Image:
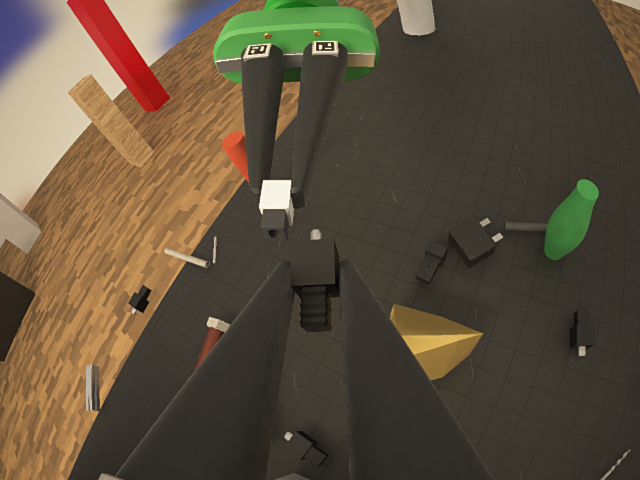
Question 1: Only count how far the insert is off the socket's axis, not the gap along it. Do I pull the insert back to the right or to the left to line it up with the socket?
left

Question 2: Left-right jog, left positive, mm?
19 mm

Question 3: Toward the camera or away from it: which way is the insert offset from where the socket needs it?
Toward

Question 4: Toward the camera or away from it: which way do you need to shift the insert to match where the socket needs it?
Away

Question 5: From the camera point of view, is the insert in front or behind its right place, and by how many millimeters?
In front, 5 mm

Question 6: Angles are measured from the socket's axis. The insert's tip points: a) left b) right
a
